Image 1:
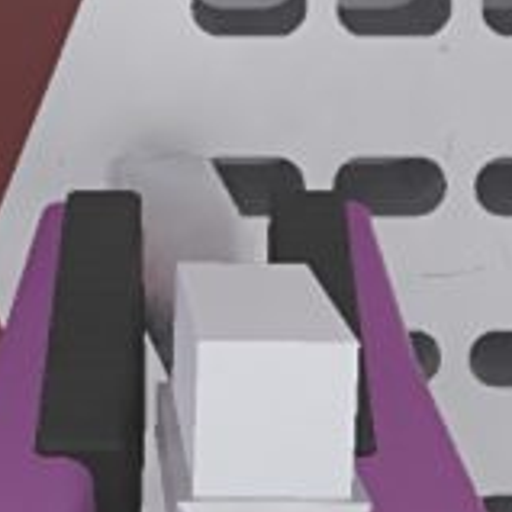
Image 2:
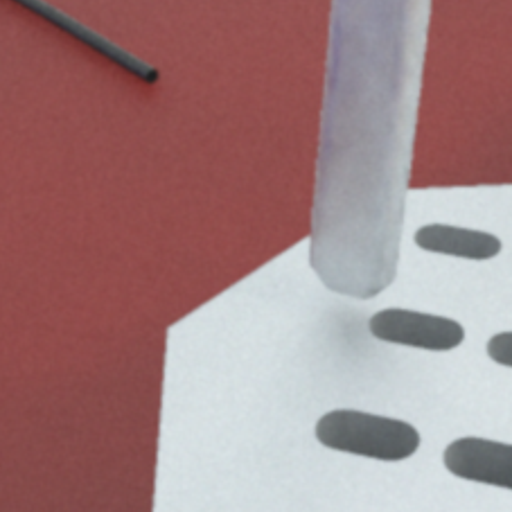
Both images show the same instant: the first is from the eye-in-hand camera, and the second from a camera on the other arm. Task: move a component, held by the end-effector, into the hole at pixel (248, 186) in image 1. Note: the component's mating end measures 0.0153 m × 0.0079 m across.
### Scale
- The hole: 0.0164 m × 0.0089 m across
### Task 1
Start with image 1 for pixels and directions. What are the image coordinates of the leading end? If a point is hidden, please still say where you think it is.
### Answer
(159, 174)
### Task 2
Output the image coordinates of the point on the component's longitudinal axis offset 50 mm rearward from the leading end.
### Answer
(181, 244)
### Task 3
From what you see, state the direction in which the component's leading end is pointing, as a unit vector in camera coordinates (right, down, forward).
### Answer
[-0.08, -0.14, 0.99]
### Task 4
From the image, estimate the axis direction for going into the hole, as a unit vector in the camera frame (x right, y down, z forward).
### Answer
[0.00, -0.21, 0.98]
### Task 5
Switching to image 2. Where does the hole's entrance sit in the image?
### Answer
(416, 329)
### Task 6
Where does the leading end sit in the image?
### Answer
(350, 287)
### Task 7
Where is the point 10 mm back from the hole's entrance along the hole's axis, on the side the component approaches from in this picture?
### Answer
(417, 280)
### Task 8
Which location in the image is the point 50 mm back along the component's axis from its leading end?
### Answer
(379, 18)
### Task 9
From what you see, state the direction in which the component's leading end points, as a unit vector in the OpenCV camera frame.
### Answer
[-0.12, 0.90, 0.42]
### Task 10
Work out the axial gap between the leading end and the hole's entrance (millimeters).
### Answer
3.7 mm
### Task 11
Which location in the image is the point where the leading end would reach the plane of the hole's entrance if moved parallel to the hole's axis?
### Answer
(350, 305)
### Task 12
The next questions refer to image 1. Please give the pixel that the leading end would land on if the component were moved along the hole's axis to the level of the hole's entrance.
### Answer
(160, 168)
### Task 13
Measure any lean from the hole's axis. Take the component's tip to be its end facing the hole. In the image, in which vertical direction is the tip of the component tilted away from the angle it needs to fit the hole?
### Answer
Down
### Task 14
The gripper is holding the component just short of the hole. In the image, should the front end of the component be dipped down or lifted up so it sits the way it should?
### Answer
up
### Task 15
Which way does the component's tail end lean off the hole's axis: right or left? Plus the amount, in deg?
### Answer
Right, 4°
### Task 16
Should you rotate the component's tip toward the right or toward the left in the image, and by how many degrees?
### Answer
Toward the right, 4°
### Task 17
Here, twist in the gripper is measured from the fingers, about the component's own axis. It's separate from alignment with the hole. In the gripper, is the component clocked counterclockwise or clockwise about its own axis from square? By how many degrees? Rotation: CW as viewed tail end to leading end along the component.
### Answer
Clockwise, 2°
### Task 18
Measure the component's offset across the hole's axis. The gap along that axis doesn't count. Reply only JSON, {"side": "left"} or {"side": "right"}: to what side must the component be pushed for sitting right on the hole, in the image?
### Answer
{"side": "right"}
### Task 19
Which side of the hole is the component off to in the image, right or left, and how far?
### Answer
Left, 12.5 mm
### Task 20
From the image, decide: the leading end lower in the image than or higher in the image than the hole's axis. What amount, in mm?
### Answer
Higher, 2.6 mm
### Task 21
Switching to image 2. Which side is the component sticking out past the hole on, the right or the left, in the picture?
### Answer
left
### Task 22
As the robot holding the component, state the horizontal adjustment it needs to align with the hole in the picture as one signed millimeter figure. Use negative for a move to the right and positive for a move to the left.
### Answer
-11.1 mm
